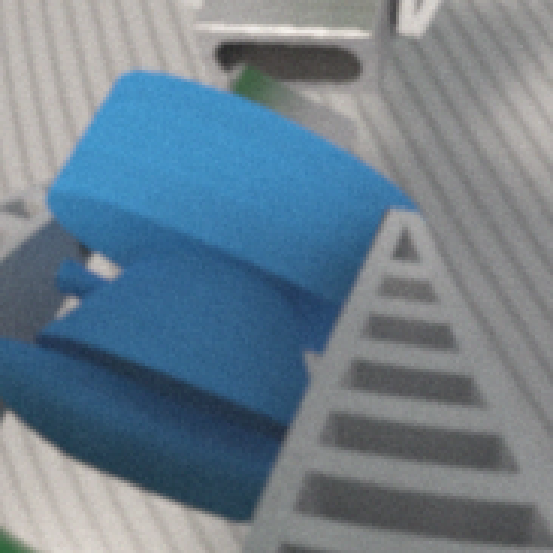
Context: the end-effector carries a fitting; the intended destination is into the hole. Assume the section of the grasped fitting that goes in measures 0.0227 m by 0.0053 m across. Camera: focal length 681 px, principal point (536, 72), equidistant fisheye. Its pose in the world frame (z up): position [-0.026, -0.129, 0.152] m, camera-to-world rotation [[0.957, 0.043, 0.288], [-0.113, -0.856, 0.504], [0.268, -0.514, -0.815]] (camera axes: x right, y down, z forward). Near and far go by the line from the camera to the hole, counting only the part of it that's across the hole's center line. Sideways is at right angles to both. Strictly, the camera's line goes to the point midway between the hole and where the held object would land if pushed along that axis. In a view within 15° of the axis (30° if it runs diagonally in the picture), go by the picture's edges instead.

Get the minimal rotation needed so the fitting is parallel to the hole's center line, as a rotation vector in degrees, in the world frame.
[2, 1, 5]
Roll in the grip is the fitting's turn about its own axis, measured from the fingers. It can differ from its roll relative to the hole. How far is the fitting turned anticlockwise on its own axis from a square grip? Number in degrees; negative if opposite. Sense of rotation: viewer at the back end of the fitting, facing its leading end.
-30
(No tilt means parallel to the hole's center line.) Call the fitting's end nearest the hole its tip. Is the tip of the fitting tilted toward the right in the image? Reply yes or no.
yes
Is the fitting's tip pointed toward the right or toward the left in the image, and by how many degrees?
Toward the right, 6°
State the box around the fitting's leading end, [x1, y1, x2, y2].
[232, 61, 359, 138]
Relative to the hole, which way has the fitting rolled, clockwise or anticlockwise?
clockwise
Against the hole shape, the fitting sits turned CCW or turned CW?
CW
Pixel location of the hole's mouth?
(285, 62)
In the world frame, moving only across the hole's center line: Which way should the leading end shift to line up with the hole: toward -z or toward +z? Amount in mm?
-z, 0.8 mm
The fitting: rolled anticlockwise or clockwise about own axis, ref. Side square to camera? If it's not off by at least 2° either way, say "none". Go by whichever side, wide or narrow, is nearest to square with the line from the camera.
clockwise
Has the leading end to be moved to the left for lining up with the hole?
yes
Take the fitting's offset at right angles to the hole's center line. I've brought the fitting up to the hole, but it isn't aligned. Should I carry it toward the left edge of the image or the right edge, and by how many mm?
The left edge, 3.4 mm
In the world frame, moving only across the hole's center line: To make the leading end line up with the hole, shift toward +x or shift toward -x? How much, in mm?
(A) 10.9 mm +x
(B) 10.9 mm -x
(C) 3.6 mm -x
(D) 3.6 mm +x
C
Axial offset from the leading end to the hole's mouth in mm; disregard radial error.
8.4 mm
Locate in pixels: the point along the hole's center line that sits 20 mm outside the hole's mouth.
(255, 158)
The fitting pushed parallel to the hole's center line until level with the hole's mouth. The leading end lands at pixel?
(306, 63)
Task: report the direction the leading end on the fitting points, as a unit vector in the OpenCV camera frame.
[0.07, -0.68, 0.73]
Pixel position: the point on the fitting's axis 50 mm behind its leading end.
(182, 401)
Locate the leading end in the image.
(295, 101)
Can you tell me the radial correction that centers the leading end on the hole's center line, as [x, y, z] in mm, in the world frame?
[-3.6, 0.4, -0.8]
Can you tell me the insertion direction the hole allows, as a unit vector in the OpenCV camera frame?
[-0.02, -0.72, 0.69]
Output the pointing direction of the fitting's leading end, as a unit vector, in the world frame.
[0.25, 0.94, -0.22]
